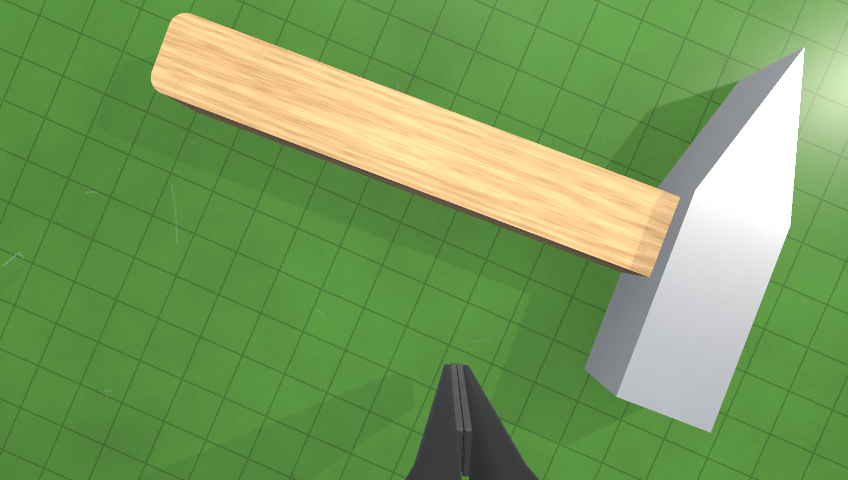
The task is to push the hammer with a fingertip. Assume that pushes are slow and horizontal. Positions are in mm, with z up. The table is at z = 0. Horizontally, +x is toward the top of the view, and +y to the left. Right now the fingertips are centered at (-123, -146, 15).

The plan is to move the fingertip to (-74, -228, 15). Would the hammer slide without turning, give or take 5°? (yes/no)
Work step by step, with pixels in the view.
The push goes from (455, 380) to (700, 236).
In the view, it goes mostly right.
The center of mass is at (666, 254).
The push's line passes through the center of mass.
Pushing right, through the center of mass, slides it with almost no turn.
Answer: yes
